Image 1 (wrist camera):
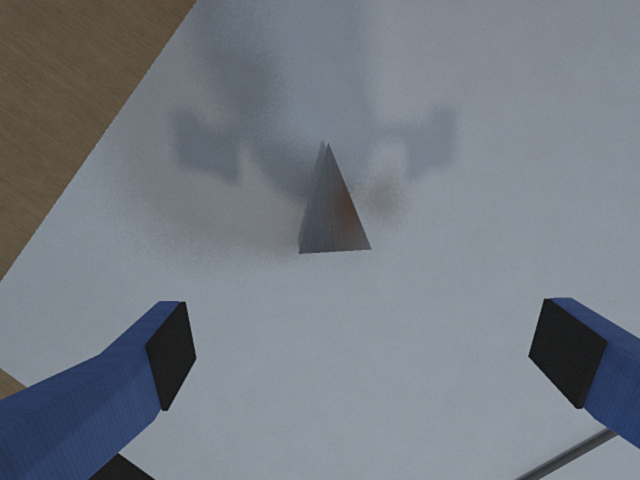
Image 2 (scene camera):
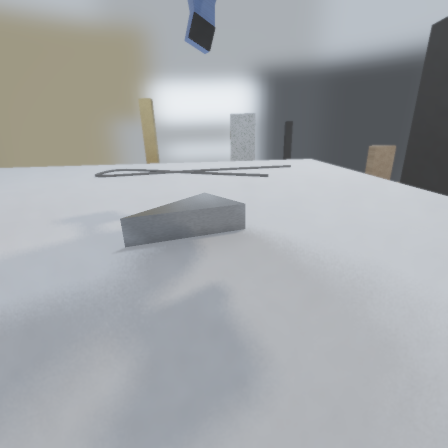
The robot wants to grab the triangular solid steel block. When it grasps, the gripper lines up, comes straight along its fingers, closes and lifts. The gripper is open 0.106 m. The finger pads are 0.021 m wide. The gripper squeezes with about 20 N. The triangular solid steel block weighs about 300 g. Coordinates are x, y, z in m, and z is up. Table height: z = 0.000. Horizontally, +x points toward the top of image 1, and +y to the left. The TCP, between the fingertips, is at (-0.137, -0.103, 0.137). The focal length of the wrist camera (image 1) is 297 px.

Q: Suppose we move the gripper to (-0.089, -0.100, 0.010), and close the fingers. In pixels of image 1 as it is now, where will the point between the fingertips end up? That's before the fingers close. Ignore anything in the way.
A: (335, 212)

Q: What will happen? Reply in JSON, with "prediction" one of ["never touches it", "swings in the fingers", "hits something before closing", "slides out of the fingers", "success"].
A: {"prediction": "success"}

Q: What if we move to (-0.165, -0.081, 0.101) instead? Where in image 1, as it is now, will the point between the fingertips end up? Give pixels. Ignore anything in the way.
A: (299, 370)

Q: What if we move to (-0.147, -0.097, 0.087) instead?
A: (337, 319)

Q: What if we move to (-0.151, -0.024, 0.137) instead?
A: (110, 375)

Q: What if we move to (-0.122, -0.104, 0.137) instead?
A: (366, 282)

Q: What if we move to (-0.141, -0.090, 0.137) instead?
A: (319, 343)

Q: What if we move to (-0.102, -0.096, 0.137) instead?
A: (339, 216)

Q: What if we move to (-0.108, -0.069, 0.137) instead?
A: (253, 237)
